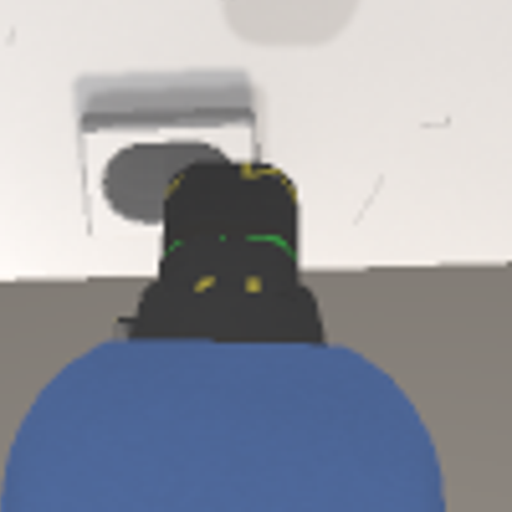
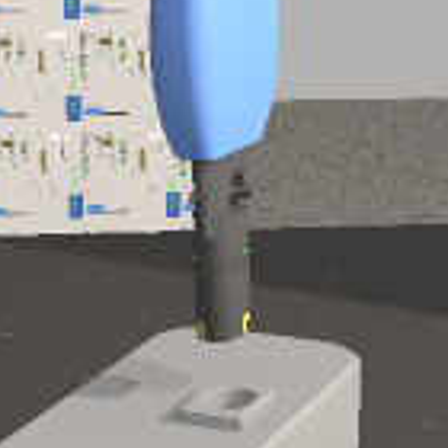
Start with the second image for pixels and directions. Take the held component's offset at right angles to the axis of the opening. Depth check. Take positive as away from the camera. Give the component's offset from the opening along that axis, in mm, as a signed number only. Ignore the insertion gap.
+5.8

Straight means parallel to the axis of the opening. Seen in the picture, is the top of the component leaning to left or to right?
left

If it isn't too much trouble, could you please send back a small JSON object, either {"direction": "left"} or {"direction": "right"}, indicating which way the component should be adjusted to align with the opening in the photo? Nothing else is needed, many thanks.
{"direction": "right"}
